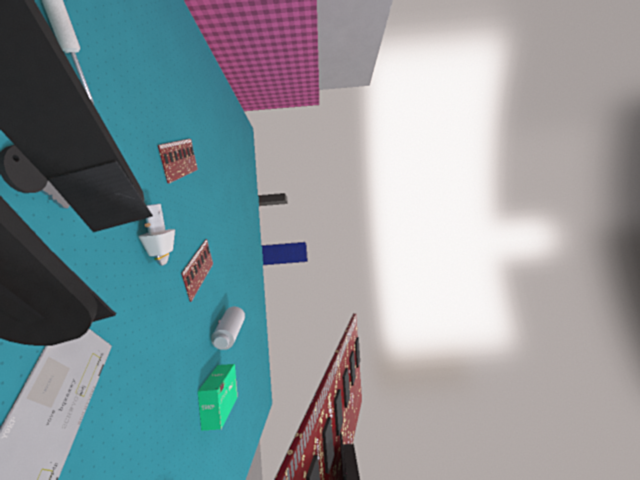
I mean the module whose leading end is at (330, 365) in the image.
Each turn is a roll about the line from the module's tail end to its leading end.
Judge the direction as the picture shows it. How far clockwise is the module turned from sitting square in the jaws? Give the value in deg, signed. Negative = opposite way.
15
